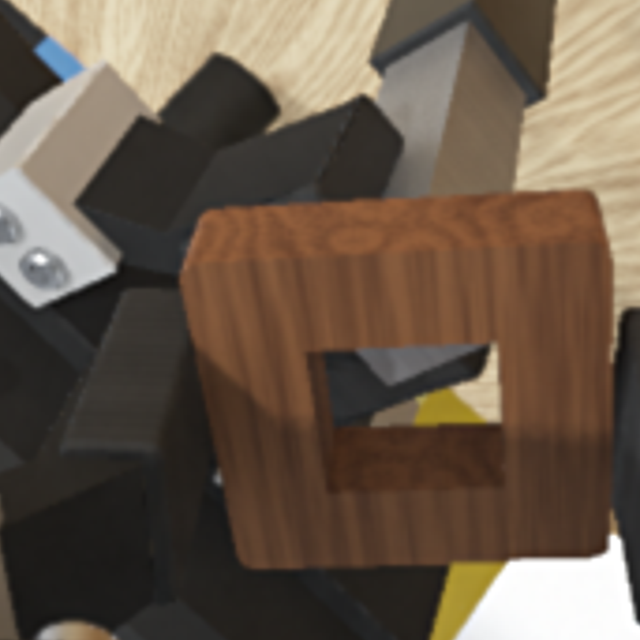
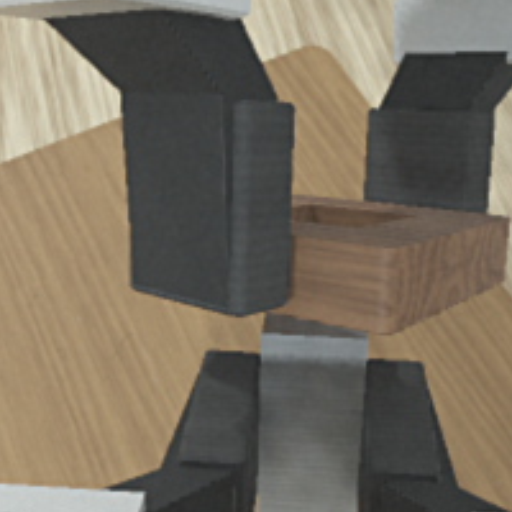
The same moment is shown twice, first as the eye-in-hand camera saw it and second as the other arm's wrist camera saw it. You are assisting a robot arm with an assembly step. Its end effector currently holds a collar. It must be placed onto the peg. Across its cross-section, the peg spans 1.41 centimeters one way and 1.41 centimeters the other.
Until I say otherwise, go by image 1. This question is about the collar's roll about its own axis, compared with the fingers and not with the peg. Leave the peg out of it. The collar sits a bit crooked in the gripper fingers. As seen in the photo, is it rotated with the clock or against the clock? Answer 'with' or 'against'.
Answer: against

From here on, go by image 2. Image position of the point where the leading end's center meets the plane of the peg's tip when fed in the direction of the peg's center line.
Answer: [327, 313]

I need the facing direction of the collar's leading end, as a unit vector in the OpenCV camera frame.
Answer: [-0.03, 0.98, 0.18]

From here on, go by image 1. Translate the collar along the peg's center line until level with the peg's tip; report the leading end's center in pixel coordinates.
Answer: [416, 328]

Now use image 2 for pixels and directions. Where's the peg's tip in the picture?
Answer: [315, 314]

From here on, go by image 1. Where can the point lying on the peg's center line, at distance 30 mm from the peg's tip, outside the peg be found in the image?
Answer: [346, 559]

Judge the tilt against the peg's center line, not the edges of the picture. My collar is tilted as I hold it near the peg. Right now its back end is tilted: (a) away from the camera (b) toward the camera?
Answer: b

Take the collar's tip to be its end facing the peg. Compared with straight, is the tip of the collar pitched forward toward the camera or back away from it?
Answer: The tip is pitched back away from the camera.

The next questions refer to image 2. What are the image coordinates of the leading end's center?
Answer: [328, 283]

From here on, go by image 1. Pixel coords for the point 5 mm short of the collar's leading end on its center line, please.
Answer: [409, 390]

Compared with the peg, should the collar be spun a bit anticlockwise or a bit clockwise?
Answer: anticlockwise

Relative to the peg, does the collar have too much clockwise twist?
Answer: Yes.

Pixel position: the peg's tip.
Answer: [401, 320]

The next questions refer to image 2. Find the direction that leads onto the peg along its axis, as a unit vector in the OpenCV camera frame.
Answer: [-0.03, 0.94, 0.34]

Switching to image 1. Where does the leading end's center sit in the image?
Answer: [410, 358]

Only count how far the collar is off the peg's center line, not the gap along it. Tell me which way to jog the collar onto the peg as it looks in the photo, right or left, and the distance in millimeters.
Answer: Left, 1.7 millimeters

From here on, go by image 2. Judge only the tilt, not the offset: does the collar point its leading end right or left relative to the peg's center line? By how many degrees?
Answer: 0°
